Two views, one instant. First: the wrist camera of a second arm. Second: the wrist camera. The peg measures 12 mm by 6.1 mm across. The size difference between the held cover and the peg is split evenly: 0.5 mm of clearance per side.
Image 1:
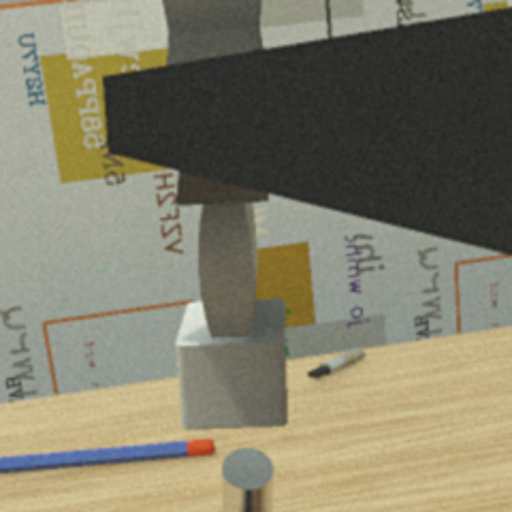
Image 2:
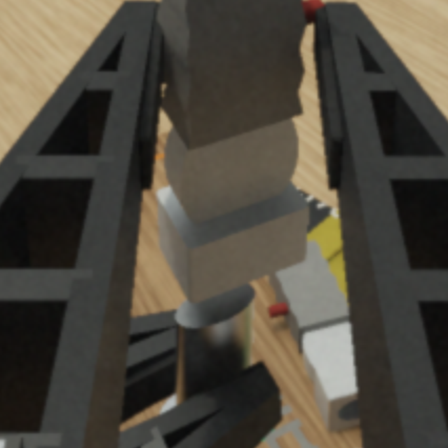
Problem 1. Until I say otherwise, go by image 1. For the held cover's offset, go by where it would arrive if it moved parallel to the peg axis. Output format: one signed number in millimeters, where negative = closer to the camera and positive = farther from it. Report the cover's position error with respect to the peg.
3

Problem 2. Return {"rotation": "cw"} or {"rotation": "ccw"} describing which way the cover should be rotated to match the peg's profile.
{"rotation": "ccw"}

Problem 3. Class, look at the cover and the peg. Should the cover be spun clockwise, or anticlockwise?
anticlockwise

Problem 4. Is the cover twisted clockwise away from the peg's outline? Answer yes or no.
Yes

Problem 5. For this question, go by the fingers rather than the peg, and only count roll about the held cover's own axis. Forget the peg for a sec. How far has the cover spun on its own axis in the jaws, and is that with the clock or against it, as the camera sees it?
25 degrees against the clock

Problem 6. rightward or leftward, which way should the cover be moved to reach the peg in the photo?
rightward

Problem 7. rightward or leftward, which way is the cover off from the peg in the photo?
leftward

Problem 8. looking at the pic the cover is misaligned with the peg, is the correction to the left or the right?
to the right

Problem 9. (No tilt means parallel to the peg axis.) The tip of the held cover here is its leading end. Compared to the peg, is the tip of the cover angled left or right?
Right.

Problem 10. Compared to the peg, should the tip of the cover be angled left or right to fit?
Left.
